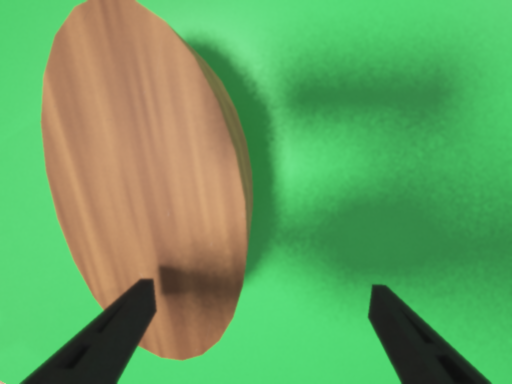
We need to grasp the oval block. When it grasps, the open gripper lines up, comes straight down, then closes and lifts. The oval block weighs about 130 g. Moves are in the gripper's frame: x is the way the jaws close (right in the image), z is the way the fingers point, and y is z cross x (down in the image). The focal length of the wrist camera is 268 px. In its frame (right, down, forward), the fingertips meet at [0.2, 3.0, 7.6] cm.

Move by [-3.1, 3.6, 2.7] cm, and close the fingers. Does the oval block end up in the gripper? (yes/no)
no

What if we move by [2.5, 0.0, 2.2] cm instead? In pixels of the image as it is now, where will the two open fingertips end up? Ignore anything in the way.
[247, 257] and [417, 261]

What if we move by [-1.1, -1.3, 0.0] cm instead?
[114, 253] and [335, 258]

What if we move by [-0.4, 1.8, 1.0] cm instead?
[159, 323] and [340, 328]

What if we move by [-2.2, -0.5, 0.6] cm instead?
[90, 266] and [291, 271]

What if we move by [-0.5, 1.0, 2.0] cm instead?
[166, 283] and [332, 288]
